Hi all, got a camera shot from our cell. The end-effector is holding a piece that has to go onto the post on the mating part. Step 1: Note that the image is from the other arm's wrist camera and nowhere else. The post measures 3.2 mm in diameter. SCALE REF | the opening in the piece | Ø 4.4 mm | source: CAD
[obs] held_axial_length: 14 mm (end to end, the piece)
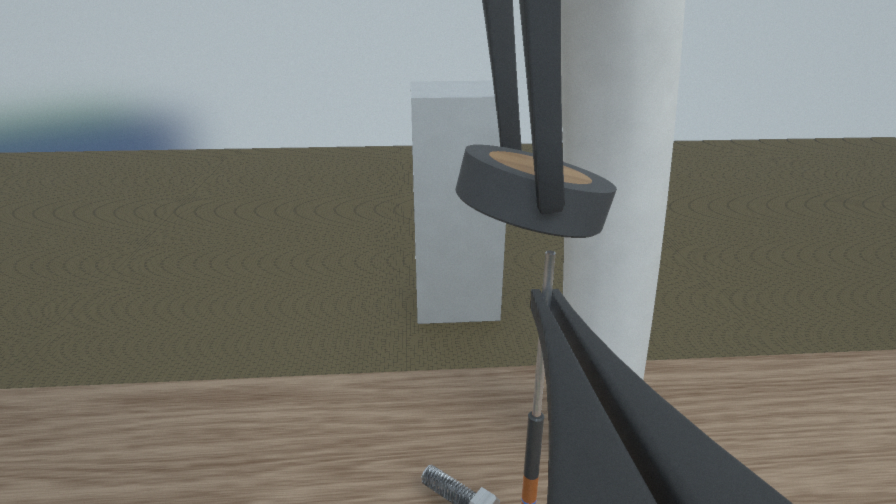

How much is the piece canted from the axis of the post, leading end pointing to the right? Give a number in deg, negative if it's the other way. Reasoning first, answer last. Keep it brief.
Leading end at (527, 209)
10 mm back along its center line: (536, 178)
If it were straight, that would be at (529, 178)
The difference has a component of 7.1 px to the right
At about 3.28 px/mm, that's 7.1 / 3.28 = 2.2 mm
Its rear end leans asin(2.2 / 10) = 13° that way, so its leading end points to the left
So: -13
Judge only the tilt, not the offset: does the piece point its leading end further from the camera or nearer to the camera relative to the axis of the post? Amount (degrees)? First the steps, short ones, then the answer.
Leading end at (527, 209)
10 mm back along its center line: (536, 178)
If it were straight, that would be at (529, 178)
The difference has a component of 0.9 px further from the camera
At about 0.92 px/mm, that's 0.9 / 0.92 = 1.0 mm
Its rear end leans asin(1.0 / 10) = 6° that way, so its leading end points nearer to the camera
So: Nearer, 6 degrees
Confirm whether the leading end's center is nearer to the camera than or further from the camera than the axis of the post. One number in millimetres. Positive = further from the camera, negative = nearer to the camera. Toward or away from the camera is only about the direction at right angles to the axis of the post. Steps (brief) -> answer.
Leading end at (527, 209), post at (550, 251)
Gap along the axis ≈ 12.7 mm
Pushed straight on, it lands at (525, 246)
Its miss has a component of 4.0 px further from the camera
Scale that way ≈ 1.25 px/mm
Offset = 4.0 / 1.25 = 3.2 mm
So: +3.2
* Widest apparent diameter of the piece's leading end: 152 px
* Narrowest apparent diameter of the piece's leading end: 37 px
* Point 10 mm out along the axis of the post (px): (553, 222)
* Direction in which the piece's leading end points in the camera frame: [-0.23, 0.91, 0.35]
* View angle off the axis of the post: 66 degrees
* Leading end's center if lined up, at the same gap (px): (553, 214)
